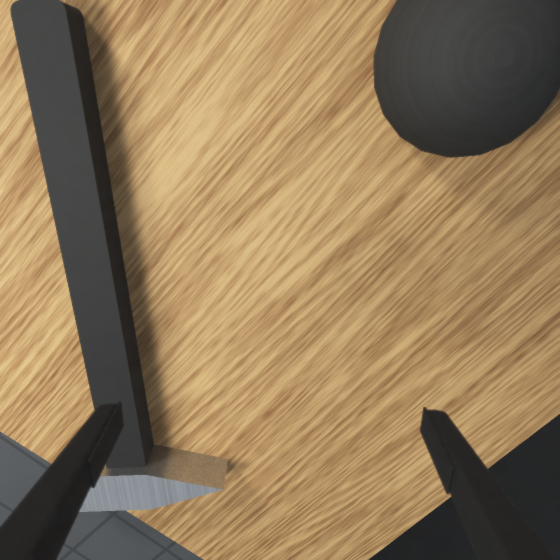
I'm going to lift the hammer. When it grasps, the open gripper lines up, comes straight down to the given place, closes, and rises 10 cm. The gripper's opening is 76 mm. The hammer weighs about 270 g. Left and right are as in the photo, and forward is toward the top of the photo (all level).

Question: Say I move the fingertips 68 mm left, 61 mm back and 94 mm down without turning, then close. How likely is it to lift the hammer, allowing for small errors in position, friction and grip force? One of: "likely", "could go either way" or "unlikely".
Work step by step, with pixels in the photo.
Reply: Open fingertips: (52, 400) and (212, 403)
Their height above the table: 8 mm
Way in: clear.
The fingers overlap it by 8 mm from their tips.
Width at the pads: 18 mm
Once gripped, the pads press on it head-on.
Weight: about 270 g
Center of mass: (123, 452), 27 mm horizontally from the middle of where it's gripped
The pads can hold that.
Answer: likely

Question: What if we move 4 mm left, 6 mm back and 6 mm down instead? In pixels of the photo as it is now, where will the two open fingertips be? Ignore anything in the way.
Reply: (118, 417) and (399, 422)

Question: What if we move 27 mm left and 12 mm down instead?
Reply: (40, 386) and (314, 391)

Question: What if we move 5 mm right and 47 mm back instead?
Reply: (157, 551) and (420, 555)

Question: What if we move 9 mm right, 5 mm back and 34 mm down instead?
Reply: (185, 362) and (420, 366)

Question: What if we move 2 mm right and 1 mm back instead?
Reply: (131, 416) and (429, 422)

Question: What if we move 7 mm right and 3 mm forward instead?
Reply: (150, 403) and (451, 409)
